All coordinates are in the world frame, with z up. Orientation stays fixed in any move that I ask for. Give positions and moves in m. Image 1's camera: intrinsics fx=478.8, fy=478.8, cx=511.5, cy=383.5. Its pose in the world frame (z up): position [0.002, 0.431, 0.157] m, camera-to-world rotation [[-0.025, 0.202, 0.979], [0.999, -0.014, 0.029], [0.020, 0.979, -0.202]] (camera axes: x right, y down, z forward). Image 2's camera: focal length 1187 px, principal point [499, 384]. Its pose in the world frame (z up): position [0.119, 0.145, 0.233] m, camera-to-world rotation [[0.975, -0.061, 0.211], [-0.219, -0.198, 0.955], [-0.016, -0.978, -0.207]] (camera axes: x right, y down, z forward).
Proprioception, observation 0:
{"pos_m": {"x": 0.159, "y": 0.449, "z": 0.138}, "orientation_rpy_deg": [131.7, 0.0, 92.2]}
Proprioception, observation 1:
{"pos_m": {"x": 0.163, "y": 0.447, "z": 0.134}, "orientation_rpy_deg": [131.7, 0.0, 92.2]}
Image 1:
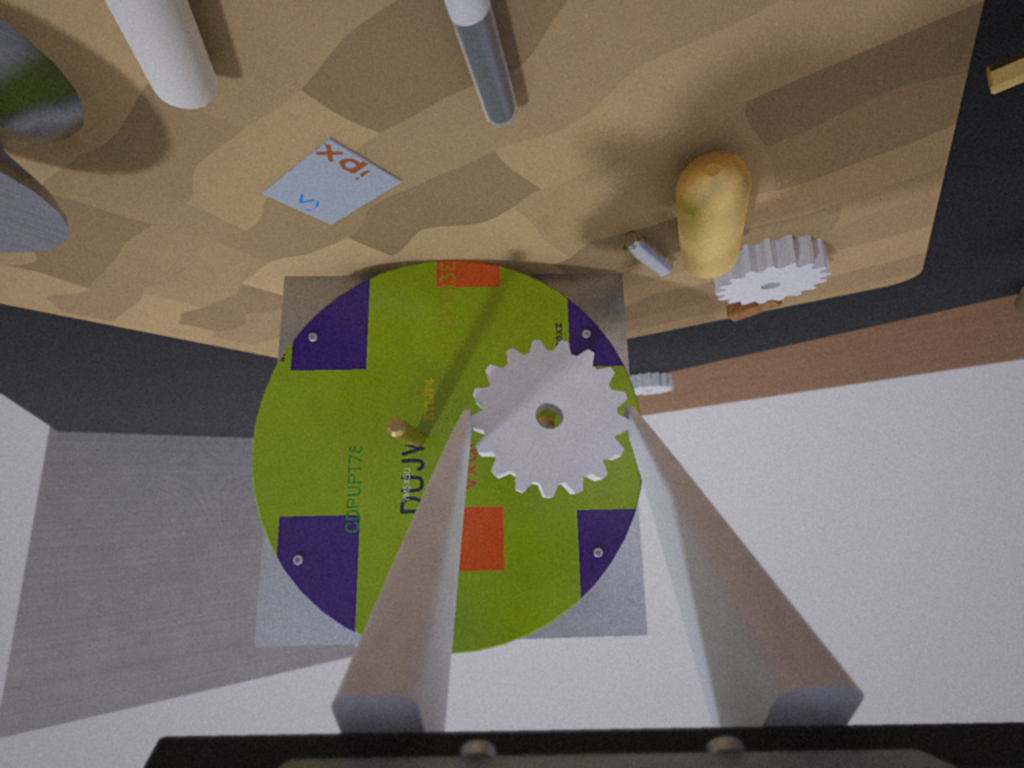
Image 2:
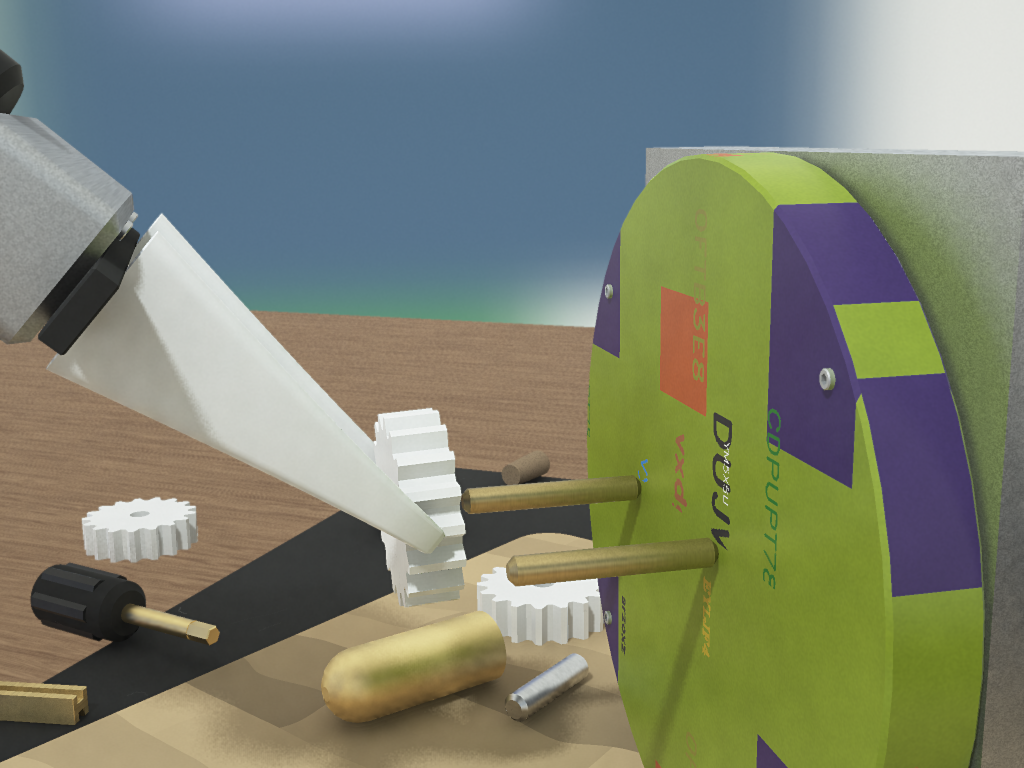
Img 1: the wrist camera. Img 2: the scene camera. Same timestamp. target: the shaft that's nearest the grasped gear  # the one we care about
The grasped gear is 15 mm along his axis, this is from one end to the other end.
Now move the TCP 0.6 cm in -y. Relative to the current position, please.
{"x": 0.000, "y": -0.006, "z": 0.000}

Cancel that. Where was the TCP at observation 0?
{"x": 0.159, "y": 0.449, "z": 0.138}
